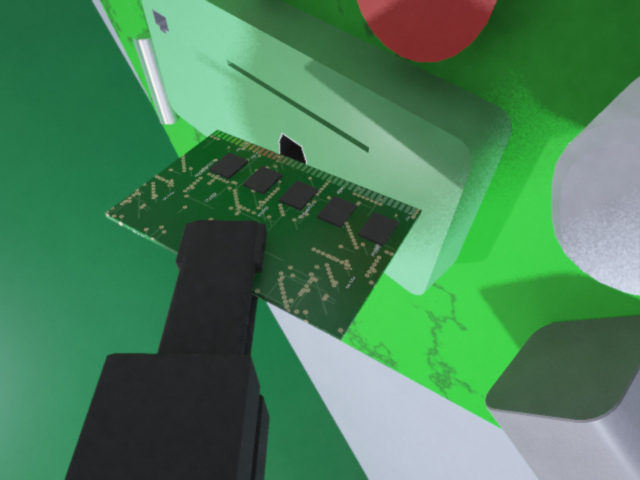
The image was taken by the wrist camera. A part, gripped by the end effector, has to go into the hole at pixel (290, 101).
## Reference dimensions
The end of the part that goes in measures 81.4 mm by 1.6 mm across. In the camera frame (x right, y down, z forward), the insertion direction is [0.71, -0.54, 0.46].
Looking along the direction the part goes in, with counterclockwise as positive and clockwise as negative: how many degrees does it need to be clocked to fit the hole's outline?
-2°
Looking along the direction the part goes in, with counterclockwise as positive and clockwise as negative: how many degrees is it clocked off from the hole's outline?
2°
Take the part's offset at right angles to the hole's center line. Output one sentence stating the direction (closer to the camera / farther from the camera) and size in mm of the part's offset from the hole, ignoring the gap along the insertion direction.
The part is 23 mm closer to the camera.
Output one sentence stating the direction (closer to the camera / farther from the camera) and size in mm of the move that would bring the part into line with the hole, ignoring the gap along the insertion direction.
Move it 23 mm farther from the camera.
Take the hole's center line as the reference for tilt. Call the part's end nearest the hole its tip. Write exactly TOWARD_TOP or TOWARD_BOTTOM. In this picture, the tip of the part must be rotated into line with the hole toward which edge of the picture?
TOWARD_BOTTOM
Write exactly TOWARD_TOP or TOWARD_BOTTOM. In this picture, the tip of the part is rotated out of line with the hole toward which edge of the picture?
TOWARD_TOP
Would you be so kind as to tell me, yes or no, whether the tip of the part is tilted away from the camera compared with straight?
Yes
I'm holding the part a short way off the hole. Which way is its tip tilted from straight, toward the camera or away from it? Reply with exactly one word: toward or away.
away
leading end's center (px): (311, 167)
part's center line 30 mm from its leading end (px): (260, 220)
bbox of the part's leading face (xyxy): [221, 130, 416, 211]
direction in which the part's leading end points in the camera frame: [0.51, -0.63, 0.59]
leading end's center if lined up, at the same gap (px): (249, 124)
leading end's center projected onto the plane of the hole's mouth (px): (352, 140)
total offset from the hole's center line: 34 mm
